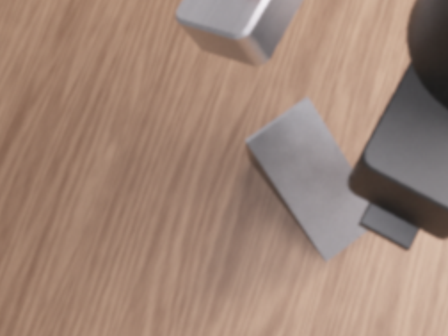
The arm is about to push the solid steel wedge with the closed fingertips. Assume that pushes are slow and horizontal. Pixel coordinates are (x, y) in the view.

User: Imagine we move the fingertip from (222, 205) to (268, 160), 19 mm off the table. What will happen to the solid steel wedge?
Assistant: It slides, and turns clockwise by about 15° (seen from above).
